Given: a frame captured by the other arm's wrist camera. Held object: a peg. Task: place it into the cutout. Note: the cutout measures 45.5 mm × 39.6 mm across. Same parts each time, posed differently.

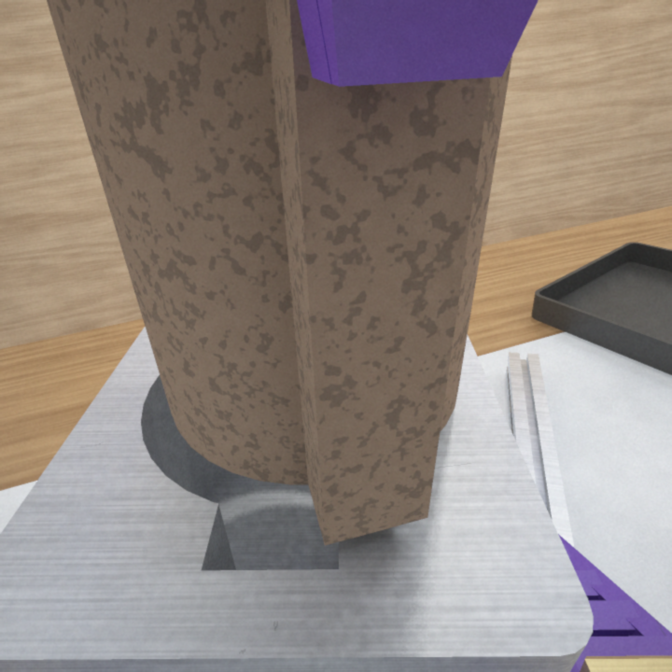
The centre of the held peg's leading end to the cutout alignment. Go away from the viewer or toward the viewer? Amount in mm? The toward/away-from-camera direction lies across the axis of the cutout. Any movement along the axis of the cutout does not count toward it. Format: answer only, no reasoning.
0.7 mm away
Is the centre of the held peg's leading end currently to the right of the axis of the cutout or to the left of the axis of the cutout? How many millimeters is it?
3.0 mm right
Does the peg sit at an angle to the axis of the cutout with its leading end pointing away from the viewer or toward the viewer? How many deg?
0 degrees
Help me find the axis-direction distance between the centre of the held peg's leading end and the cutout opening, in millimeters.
1.5

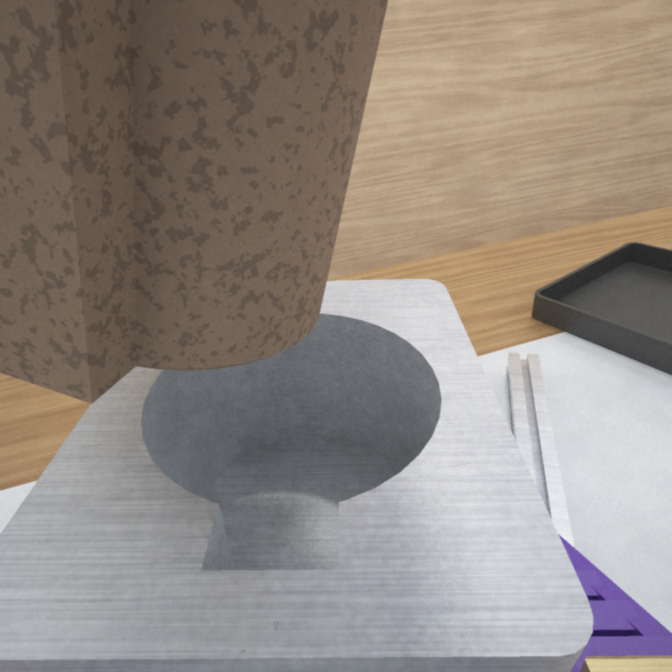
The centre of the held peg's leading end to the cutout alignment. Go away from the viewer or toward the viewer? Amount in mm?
10.3 mm toward
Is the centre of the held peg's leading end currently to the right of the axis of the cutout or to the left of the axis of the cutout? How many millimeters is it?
12.3 mm left
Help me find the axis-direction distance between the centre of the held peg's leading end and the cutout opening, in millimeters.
10.9

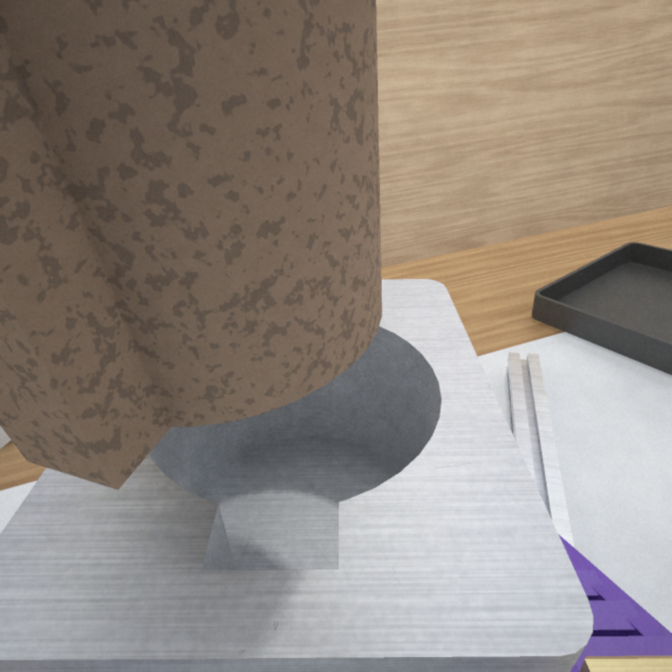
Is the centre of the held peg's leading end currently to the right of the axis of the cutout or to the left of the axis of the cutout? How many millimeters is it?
6.9 mm left
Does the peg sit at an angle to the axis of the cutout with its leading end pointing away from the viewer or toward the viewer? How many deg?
2 degrees away
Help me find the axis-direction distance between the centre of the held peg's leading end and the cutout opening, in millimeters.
10.9

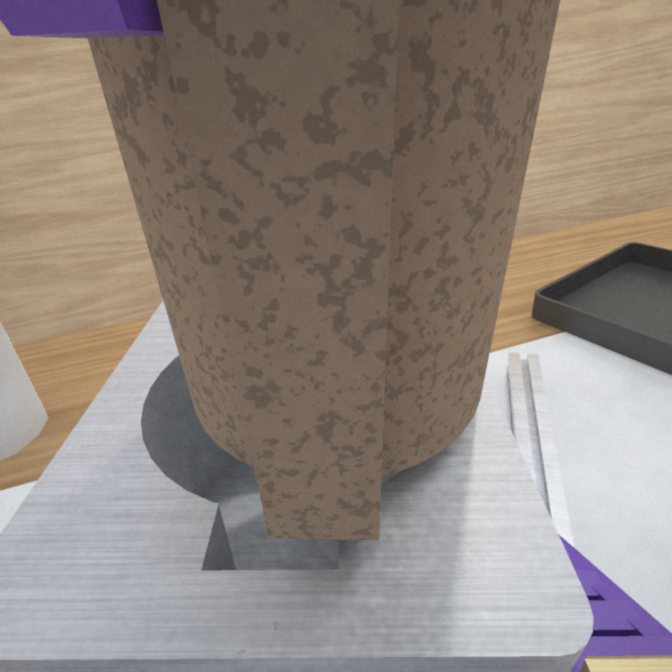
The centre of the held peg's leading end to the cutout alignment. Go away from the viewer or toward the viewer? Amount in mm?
0.7 mm away
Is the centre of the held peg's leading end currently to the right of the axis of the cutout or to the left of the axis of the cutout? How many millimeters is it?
5.9 mm right
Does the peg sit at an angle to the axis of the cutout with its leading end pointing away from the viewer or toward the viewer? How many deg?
1 degree away
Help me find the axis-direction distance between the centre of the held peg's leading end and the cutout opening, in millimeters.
2.1

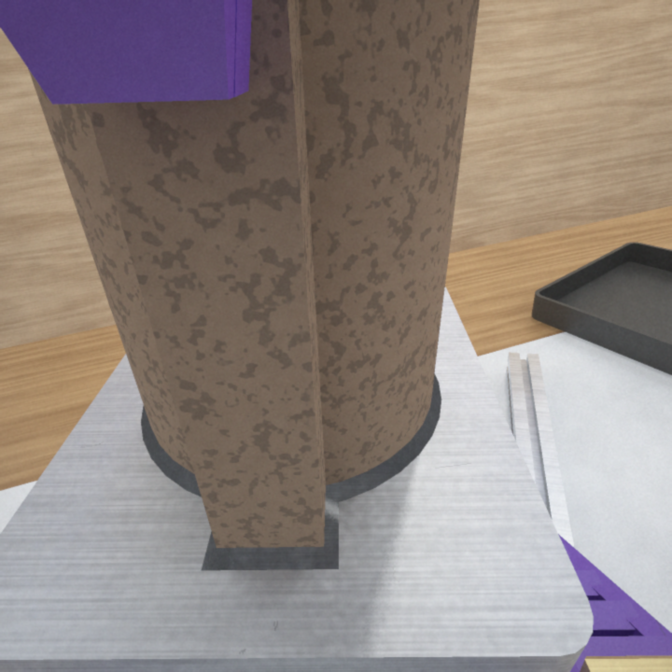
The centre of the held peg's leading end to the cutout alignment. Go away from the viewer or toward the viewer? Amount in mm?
0.0 mm
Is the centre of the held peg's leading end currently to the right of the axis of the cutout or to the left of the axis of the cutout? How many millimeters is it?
0.0 mm
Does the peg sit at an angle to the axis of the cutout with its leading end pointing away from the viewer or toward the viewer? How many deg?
0 degrees
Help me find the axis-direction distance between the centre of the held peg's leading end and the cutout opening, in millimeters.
0.1

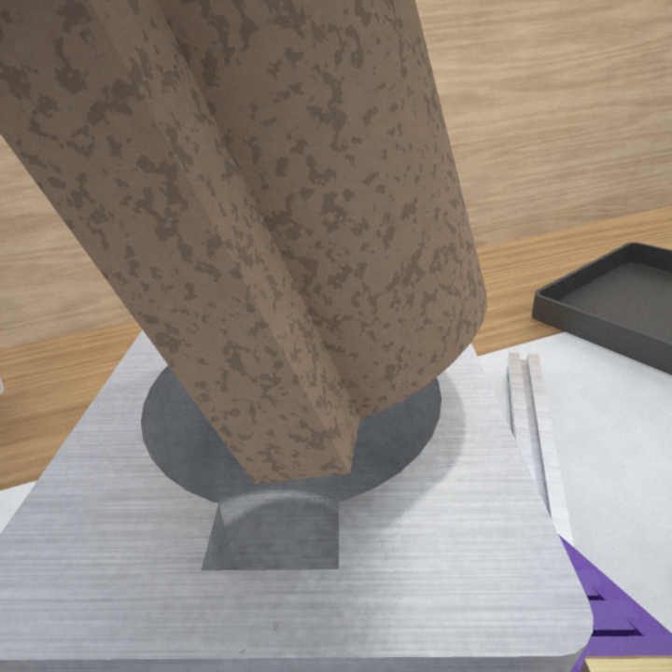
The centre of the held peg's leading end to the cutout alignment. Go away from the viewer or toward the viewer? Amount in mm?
2.5 mm toward
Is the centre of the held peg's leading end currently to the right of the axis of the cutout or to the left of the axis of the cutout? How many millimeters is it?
7.6 mm right
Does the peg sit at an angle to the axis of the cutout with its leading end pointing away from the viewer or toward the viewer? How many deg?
3 degrees toward
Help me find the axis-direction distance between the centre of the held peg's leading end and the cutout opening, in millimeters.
6.1

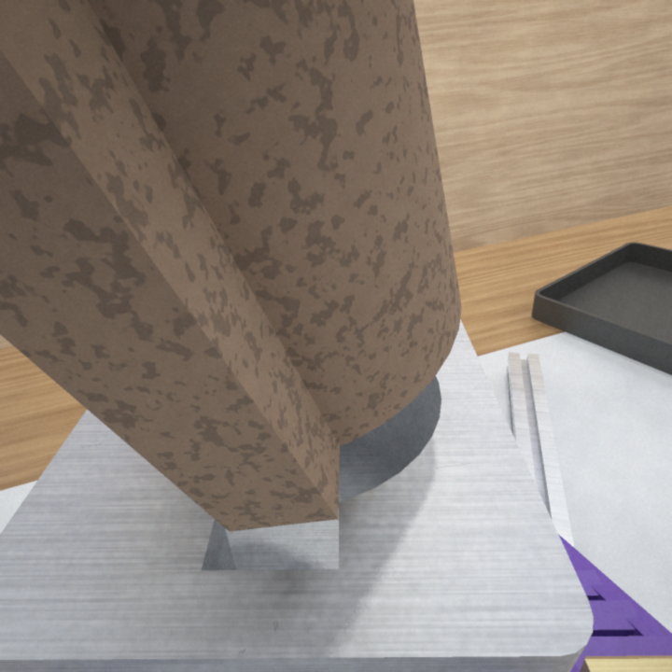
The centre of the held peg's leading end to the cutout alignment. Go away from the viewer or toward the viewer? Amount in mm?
1.5 mm away
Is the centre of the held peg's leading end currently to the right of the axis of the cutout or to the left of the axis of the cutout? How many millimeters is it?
2.3 mm right
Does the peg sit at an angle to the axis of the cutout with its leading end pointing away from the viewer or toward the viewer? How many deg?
9 degrees away
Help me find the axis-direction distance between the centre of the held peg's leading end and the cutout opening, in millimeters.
9.6

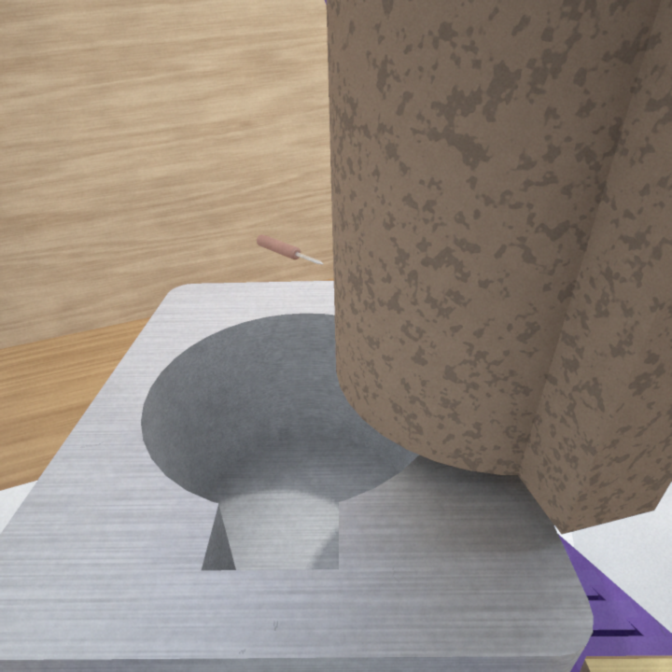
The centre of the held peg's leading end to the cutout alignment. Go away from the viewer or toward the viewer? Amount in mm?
3.2 mm toward
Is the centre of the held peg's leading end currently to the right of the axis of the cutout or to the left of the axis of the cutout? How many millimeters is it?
24.1 mm right
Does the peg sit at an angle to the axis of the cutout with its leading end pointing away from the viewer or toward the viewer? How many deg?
0 degrees
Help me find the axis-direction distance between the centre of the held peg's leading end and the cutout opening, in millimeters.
1.5
